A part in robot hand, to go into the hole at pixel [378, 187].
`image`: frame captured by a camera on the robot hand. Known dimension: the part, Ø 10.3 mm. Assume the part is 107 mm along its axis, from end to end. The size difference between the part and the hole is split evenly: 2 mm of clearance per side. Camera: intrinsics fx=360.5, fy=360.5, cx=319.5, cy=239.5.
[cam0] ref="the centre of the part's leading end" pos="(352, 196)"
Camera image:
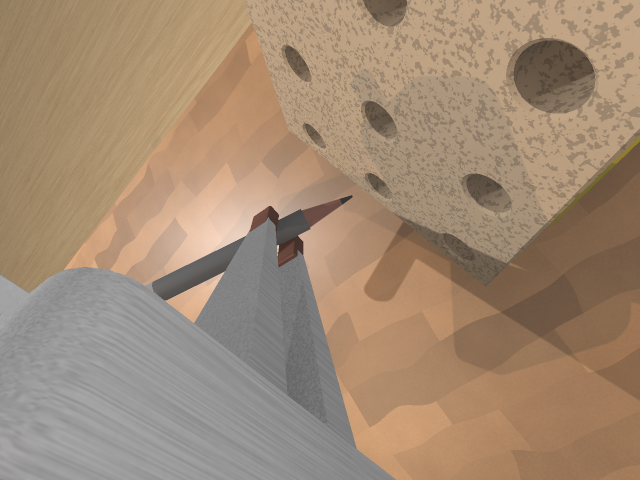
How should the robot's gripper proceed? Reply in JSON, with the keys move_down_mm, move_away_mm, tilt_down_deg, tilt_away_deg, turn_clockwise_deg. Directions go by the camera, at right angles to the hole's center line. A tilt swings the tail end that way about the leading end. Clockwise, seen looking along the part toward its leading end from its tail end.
{"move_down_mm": 5.2, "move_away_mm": -13.3, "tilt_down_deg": 17, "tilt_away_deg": -8, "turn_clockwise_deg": 0}
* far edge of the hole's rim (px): (373, 191)
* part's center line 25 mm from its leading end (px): (303, 220)
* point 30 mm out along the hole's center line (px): (328, 234)
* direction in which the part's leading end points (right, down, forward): [0.90, -0.44, 0.03]
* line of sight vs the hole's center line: 68°
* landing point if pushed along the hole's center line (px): (362, 186)
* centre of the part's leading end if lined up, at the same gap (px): (367, 197)
